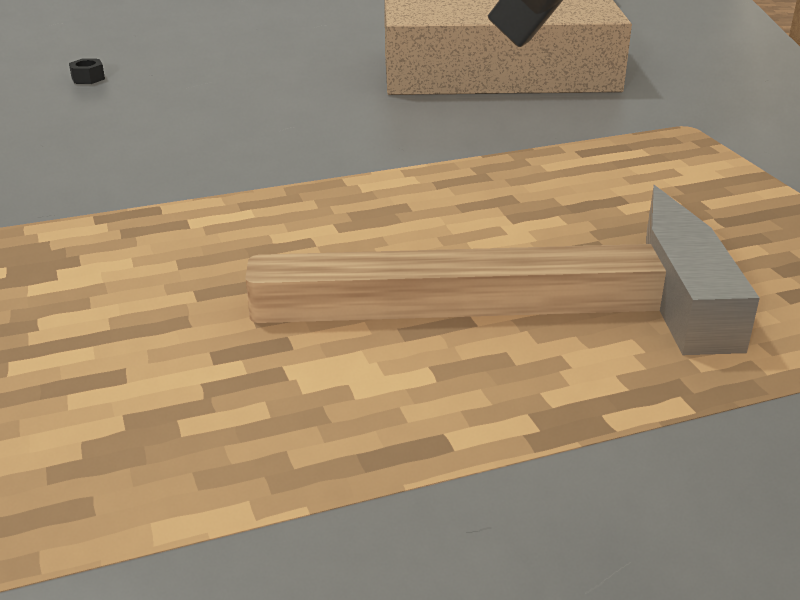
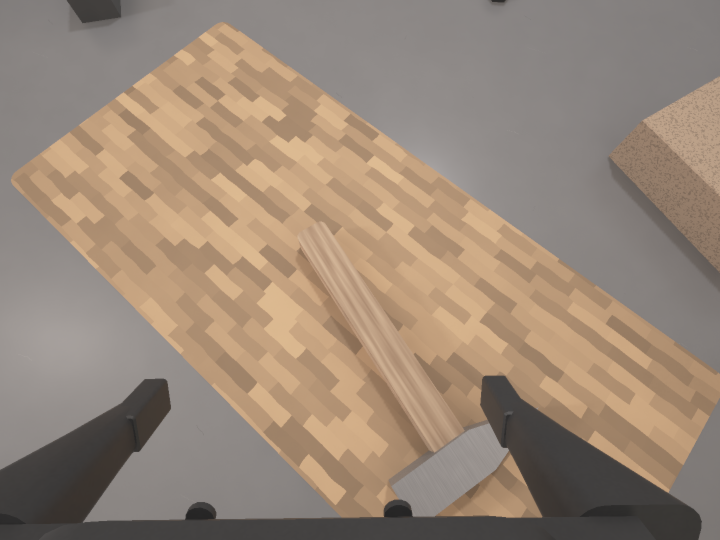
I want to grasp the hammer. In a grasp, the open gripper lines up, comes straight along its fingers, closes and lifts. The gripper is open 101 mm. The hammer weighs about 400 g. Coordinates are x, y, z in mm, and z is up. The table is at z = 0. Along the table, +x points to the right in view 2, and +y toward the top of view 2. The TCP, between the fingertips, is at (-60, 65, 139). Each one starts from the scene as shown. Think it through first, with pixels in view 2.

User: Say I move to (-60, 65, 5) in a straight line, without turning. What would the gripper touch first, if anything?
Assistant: Path of the gripper's tip: (325, 392) to (341, 404)
Height above the table: 139 mm to 5 mm
After 118 mm, a finger hits the hammer at (435, 410).
Answer: The hammer

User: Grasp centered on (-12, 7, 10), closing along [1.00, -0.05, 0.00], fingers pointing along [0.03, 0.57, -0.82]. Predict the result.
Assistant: Open fingertips: (335, 505) and (511, 515)
Their height above the table: 10 mm
Way in: clear.
The fingers overlap it by 15 mm from their tips.
They meet a corner or a slope.
That's too steep for friction to hold.
Answer: It slips out as the fingers close.
